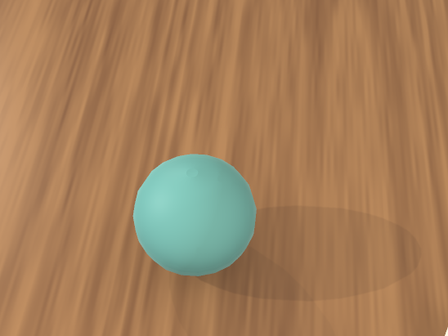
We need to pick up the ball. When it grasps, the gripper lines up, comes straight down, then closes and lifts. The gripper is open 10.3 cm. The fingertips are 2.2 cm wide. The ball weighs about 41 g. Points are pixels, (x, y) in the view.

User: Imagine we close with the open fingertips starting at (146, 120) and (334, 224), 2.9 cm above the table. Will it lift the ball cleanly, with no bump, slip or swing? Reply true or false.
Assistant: false
